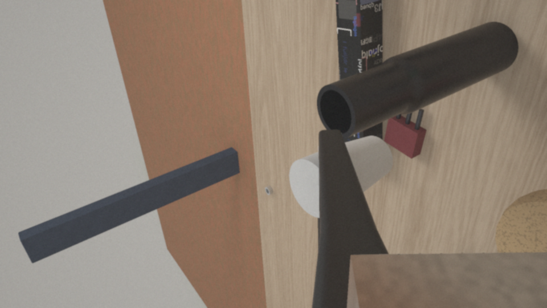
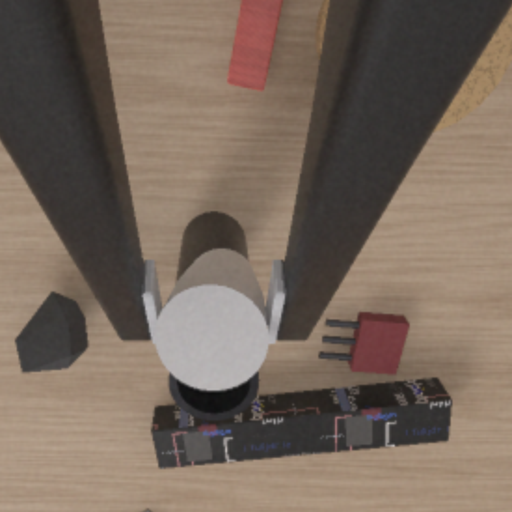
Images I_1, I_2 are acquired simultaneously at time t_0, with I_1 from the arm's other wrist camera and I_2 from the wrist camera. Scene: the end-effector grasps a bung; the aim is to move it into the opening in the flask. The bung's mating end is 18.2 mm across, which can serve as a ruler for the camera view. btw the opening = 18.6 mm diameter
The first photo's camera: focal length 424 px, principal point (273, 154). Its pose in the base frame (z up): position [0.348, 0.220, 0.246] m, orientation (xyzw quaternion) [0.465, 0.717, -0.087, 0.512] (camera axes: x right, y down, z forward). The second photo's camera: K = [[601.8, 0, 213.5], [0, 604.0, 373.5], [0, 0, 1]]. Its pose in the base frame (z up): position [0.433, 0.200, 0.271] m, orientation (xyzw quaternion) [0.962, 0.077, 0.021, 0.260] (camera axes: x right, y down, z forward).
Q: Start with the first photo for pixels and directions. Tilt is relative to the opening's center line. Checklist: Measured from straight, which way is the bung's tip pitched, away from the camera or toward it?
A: The tip is pitched 5° away from the camera.
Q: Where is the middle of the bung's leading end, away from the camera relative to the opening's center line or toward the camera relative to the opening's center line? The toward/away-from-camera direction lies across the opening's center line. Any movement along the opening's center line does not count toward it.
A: toward
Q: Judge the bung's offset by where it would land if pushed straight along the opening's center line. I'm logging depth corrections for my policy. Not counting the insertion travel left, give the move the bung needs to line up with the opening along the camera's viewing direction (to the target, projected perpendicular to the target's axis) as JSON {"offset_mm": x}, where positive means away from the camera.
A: {"offset_mm": 22}
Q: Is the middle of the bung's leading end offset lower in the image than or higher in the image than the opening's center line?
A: lower
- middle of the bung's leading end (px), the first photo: (375, 155)
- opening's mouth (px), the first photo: (335, 112)
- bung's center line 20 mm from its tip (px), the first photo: (335, 175)
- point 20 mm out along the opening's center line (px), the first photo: (296, 128)
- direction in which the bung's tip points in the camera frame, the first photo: [0.78, -0.32, 0.54]
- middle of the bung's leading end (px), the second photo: (221, 282)
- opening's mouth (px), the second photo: (213, 382)
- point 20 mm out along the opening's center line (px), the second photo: (213, 429)
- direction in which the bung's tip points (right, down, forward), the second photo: [0.07, -0.45, 0.89]
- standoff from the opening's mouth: 9 mm
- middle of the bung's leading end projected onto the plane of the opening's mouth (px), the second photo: (221, 267)
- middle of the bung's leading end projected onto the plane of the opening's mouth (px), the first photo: (393, 147)
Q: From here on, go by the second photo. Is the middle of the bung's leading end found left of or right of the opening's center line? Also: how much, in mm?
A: 2 mm right
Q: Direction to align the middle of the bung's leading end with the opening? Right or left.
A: left
